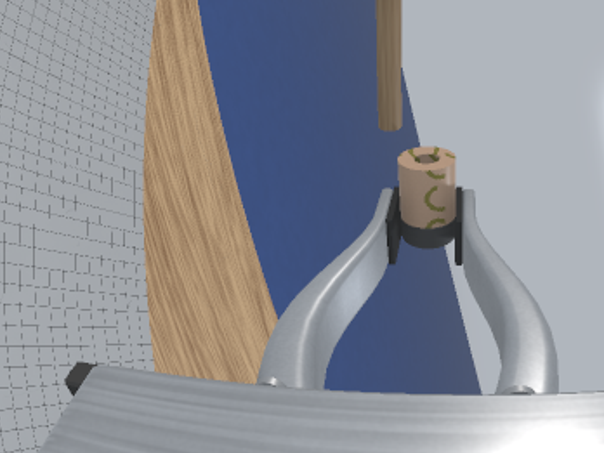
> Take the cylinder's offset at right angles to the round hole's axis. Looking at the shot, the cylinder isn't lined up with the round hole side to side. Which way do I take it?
Right

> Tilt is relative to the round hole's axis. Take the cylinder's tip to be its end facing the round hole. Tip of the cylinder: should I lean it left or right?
Right.

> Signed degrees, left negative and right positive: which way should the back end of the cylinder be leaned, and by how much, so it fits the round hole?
-2°

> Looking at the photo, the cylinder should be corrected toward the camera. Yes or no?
Yes

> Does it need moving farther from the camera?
No.

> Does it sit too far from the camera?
Yes.

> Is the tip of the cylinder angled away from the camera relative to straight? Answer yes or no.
yes
